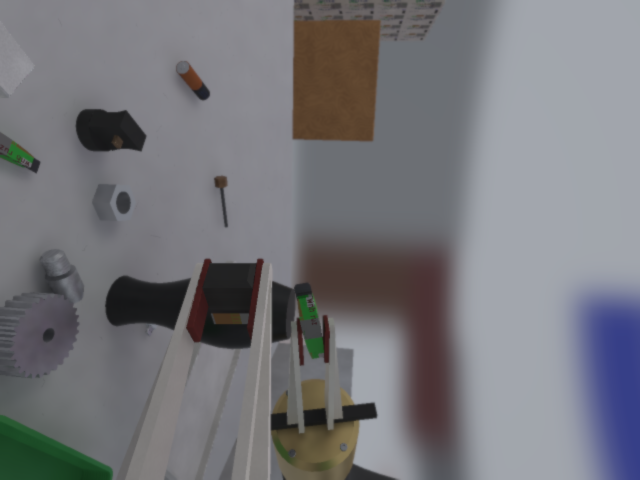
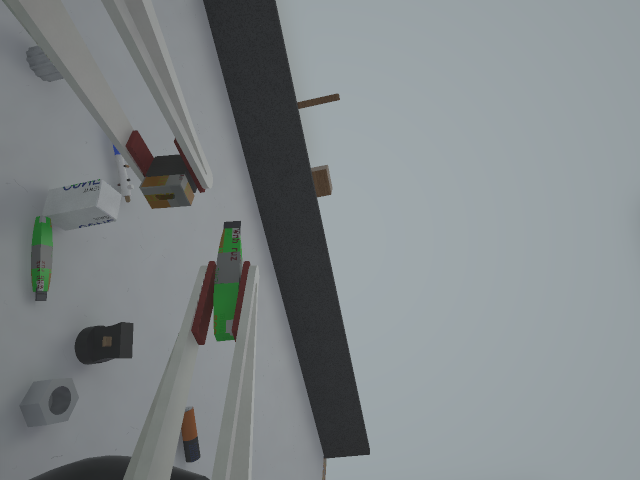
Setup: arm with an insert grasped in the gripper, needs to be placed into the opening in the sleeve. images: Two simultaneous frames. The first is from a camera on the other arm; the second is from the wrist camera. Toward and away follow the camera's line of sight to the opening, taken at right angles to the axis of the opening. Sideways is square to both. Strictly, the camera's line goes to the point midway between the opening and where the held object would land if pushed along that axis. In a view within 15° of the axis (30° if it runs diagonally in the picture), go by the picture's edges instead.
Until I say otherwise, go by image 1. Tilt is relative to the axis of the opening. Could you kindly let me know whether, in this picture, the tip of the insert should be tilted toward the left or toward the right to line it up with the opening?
The tip should be tilted toward the right.
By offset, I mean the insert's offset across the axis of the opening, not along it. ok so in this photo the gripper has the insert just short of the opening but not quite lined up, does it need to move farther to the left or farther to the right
farther to the left
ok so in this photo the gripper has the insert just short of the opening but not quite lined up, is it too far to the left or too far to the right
too far to the right
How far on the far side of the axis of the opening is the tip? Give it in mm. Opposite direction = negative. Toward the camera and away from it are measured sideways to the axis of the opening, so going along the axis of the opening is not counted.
10.4
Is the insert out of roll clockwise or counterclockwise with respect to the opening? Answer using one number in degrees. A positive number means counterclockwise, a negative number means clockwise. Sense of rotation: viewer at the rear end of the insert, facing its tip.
-6
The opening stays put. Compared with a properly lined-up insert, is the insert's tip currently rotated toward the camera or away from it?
The tip is rotated 2° away from the camera.
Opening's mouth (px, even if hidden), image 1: (239, 311)
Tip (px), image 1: (301, 284)
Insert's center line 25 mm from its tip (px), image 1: (309, 318)
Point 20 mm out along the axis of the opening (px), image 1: (245, 339)
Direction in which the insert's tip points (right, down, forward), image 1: [-0.12, -0.74, -0.66]
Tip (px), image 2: (232, 222)
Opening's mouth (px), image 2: (165, 197)
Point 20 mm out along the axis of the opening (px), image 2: (150, 232)
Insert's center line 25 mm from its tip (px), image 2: (229, 265)
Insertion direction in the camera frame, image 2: [0.00, -0.74, 0.67]
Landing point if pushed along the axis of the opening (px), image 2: (233, 219)
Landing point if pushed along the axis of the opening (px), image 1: (301, 282)
